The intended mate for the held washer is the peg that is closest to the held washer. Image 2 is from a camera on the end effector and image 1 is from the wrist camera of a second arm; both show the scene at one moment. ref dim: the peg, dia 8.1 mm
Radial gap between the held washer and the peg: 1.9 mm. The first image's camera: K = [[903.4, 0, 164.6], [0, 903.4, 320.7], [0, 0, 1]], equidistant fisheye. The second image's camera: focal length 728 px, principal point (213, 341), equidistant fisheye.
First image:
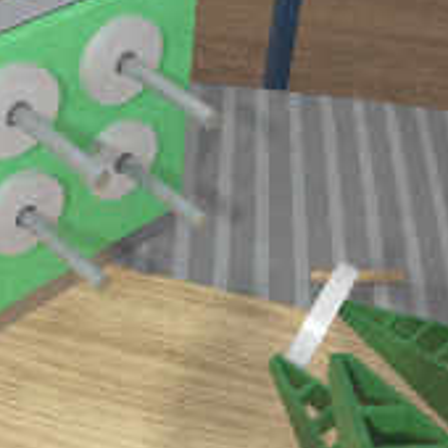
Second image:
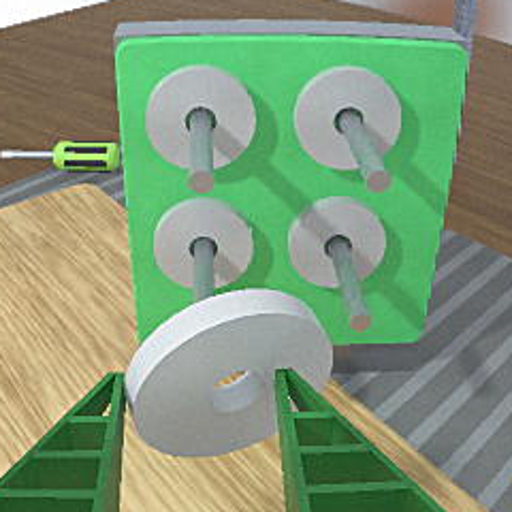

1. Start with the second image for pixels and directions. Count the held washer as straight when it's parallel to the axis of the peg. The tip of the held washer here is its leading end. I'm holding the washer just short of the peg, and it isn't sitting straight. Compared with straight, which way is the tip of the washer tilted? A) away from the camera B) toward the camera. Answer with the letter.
B

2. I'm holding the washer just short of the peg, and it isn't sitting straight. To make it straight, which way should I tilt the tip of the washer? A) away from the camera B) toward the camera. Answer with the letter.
A

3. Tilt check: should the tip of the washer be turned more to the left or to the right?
right

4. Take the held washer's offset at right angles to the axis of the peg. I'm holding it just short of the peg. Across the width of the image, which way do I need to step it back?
To the left.

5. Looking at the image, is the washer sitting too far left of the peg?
No

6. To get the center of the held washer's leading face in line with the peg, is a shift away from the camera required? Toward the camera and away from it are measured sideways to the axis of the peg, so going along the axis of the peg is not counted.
Yes

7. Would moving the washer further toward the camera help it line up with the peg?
No

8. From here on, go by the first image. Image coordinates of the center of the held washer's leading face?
(308, 318)

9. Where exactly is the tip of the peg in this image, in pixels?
(102, 180)

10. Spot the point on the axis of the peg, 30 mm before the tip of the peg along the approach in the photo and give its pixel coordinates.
(157, 224)

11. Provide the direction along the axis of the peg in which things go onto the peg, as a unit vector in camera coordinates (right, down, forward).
[-0.67, -0.59, 0.45]

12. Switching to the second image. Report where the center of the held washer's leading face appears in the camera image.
(224, 367)

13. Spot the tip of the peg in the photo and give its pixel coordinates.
(201, 182)

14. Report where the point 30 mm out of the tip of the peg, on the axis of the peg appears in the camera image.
(202, 229)

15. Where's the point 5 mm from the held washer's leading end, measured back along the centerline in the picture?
(232, 385)

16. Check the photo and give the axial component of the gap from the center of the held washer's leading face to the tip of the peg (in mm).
96.0 mm

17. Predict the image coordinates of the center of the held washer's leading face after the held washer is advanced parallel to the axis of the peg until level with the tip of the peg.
(214, 164)

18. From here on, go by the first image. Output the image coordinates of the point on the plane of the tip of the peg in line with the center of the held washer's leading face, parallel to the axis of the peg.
(111, 162)

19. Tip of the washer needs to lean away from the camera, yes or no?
Yes
